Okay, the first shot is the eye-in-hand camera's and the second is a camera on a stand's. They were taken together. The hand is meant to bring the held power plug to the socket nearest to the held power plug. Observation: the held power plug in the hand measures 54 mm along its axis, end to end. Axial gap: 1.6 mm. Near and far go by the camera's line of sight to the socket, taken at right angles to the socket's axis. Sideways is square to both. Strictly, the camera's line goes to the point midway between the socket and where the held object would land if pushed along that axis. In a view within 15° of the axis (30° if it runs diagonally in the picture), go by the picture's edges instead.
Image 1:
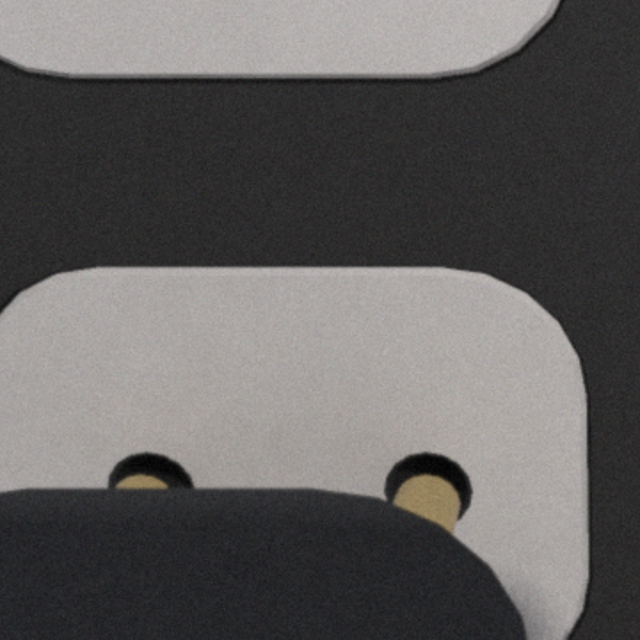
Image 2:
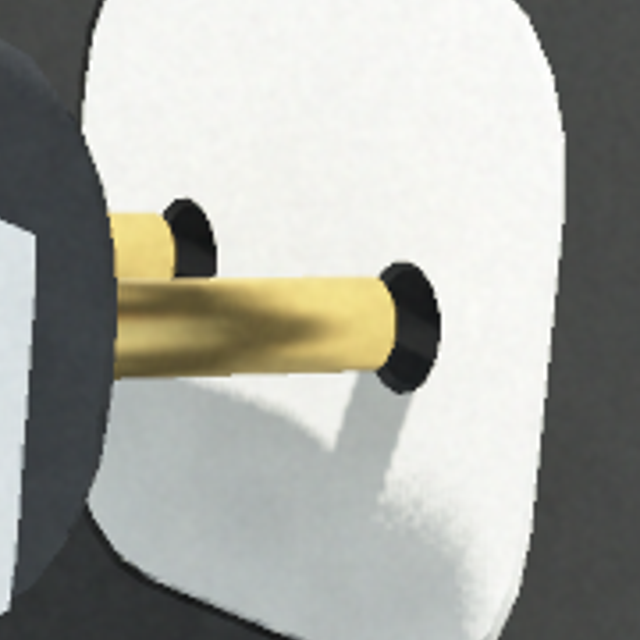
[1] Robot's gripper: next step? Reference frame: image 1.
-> It's lined up and straight, so guide it straight in.
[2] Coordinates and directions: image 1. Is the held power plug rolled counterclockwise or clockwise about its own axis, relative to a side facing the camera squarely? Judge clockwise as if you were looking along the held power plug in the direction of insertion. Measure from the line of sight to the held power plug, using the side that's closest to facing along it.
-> Counterclockwise
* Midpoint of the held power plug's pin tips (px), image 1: [287, 500]
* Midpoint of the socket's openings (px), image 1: [290, 491]
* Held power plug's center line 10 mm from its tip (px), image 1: [246, 587]
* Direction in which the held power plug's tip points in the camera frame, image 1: [0.00, -0.32, 0.95]
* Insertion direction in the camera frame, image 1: [0.00, -0.32, 0.95]
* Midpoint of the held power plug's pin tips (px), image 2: [264, 288]
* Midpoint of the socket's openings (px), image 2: [289, 292]
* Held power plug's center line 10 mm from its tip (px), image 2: [81, 292]
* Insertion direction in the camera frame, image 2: [0.86, -0.10, 0.49]
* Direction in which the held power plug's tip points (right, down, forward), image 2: [0.86, -0.09, 0.49]
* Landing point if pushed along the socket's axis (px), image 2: [292, 287]
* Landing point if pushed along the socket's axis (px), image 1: [293, 487]
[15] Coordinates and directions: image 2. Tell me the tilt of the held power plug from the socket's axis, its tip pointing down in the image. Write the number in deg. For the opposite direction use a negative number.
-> 0
